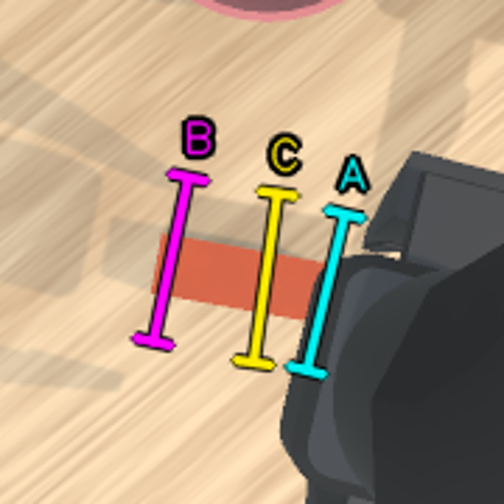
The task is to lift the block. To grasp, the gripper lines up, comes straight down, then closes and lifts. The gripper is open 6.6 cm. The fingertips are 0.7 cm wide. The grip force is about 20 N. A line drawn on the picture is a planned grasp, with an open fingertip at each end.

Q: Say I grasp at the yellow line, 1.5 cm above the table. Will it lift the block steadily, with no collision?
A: Yes.
